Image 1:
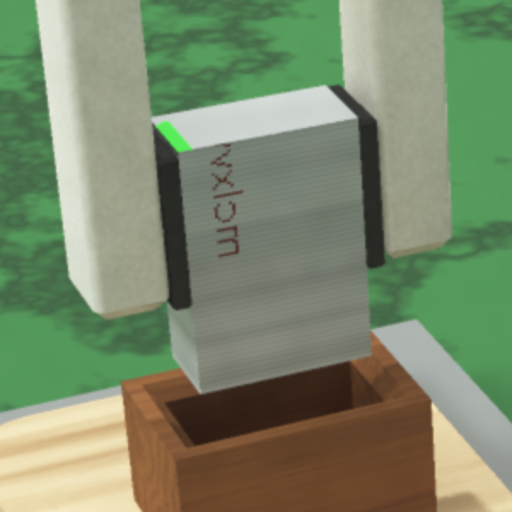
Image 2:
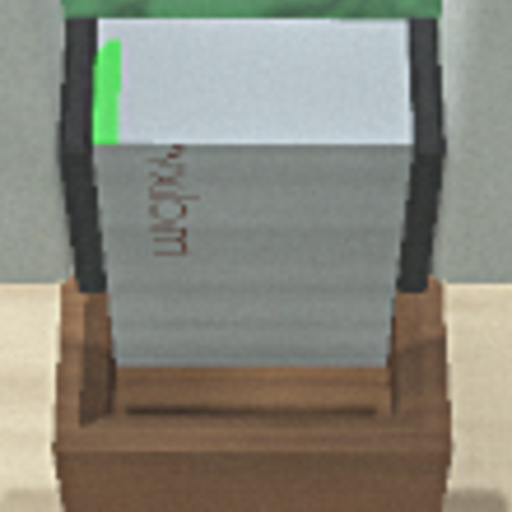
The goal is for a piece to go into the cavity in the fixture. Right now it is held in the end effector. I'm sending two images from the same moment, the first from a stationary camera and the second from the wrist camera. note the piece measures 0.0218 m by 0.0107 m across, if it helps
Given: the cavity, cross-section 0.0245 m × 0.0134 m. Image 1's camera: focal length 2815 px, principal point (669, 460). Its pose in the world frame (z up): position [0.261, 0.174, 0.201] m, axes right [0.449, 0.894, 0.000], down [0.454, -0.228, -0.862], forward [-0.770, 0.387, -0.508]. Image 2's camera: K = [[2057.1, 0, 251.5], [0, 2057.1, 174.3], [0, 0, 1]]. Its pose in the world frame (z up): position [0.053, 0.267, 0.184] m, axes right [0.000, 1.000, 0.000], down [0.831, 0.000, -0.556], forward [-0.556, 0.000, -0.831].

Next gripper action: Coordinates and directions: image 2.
It's lined up and straight, so guide it straight in.
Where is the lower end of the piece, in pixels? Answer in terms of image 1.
(272, 356)
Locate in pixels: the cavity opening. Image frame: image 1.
(275, 390)
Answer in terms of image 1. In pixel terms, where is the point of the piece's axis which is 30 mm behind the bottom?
(254, 129)
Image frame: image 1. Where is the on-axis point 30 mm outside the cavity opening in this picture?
(257, 167)
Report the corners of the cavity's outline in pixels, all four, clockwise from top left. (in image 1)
(162, 388), (348, 346), (388, 392), (197, 437)
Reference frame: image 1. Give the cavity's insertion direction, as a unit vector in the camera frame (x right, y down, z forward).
[0.00, 0.86, 0.51]
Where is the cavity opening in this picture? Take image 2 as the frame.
(252, 334)
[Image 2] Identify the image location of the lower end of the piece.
(251, 307)
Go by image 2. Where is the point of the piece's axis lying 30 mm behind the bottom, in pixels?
(252, 93)
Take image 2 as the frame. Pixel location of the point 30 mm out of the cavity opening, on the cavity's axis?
(252, 130)
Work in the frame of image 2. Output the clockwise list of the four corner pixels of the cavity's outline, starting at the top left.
(110, 266), (395, 266), (401, 406), (103, 406)
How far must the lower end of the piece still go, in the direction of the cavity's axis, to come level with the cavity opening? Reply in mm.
4.9 mm
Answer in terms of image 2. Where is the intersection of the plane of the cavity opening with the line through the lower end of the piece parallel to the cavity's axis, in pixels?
(251, 337)
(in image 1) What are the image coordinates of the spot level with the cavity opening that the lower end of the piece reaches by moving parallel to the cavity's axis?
(274, 391)
